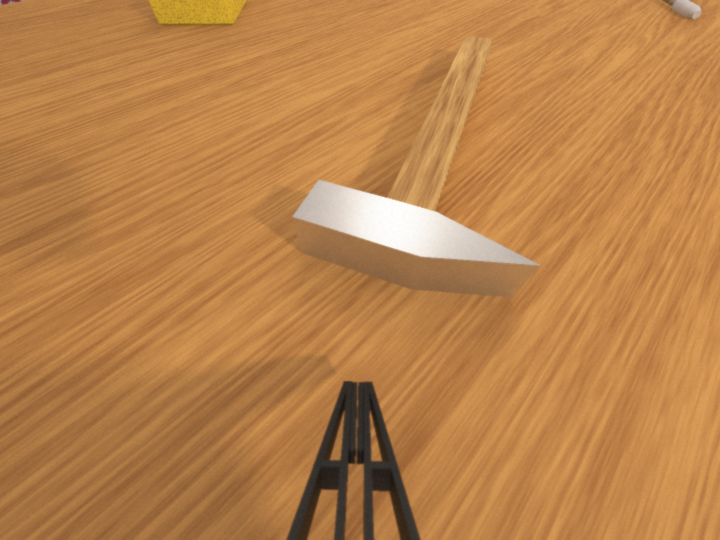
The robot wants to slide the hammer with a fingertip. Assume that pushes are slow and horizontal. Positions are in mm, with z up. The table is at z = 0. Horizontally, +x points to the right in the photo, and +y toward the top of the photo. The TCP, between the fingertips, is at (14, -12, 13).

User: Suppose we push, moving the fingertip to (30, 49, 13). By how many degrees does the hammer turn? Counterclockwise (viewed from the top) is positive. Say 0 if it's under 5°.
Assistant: 0

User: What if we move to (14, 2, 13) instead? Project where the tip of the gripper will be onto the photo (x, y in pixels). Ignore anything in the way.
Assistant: (357, 342)

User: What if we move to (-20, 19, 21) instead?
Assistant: (258, 287)

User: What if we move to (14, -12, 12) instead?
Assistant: (356, 388)
